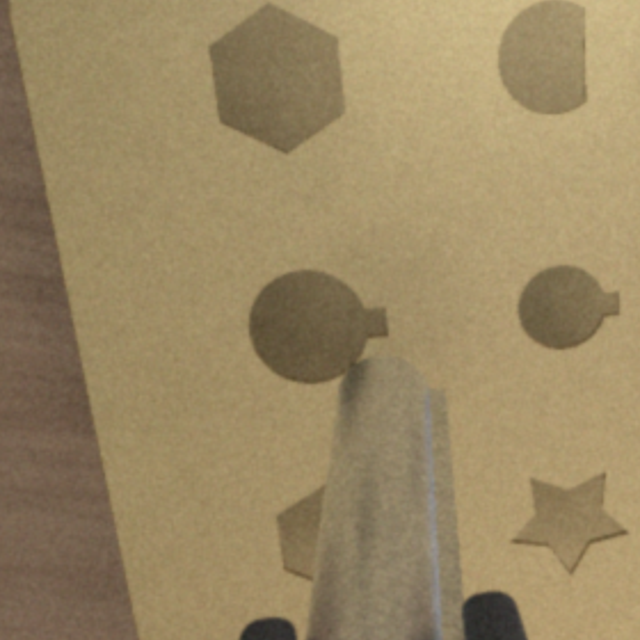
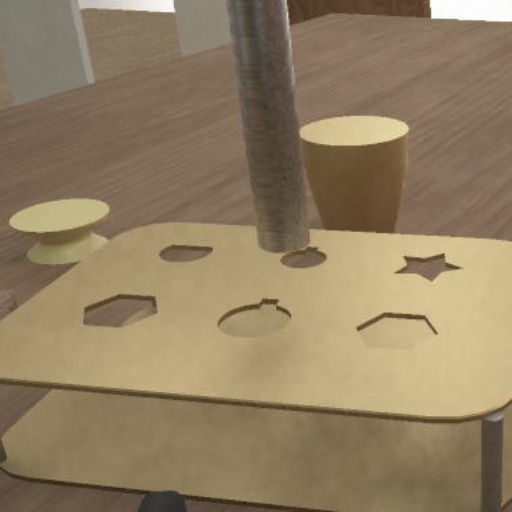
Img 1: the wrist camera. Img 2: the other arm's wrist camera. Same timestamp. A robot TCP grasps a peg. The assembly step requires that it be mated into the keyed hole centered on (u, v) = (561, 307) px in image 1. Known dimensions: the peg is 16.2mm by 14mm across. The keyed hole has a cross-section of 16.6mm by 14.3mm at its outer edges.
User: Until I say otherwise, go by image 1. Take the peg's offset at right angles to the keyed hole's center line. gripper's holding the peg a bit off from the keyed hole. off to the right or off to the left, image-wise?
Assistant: to the left
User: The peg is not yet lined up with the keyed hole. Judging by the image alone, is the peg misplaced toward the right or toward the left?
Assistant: Toward the left
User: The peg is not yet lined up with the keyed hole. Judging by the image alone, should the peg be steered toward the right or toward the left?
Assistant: Toward the right
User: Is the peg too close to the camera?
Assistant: No.
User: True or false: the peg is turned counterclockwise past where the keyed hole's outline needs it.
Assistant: False
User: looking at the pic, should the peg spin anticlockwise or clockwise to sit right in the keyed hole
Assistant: anticlockwise
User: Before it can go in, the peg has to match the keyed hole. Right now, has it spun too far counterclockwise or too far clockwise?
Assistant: clockwise
